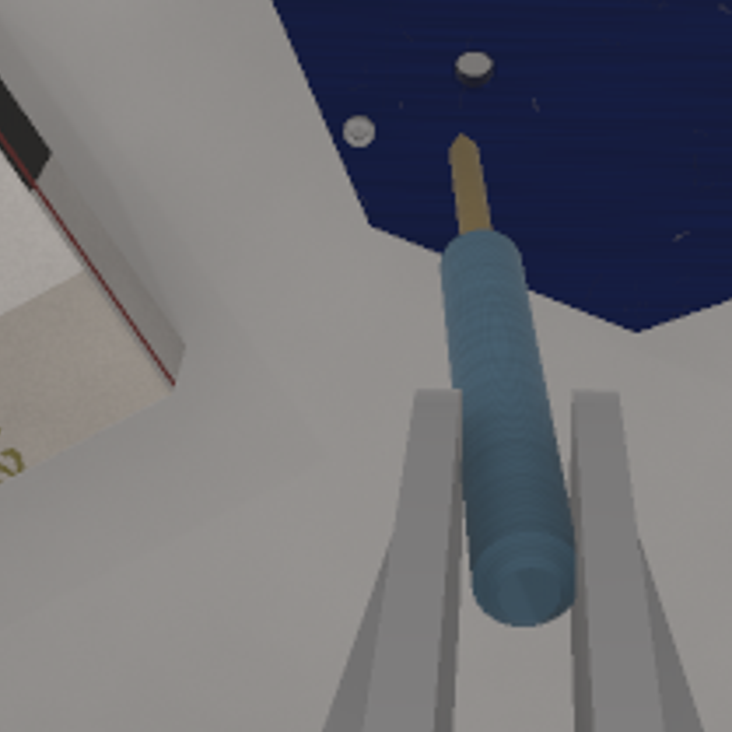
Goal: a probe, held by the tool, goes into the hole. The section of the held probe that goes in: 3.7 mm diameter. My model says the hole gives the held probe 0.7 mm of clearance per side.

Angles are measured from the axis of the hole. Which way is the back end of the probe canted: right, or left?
It's canted right.
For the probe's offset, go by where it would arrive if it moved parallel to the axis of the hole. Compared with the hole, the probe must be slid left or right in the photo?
Right
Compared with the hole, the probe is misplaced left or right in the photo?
Left
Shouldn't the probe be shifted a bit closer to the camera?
Yes
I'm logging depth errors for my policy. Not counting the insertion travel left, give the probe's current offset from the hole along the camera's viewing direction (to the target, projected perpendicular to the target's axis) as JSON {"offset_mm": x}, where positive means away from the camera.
{"offset_mm": 5}
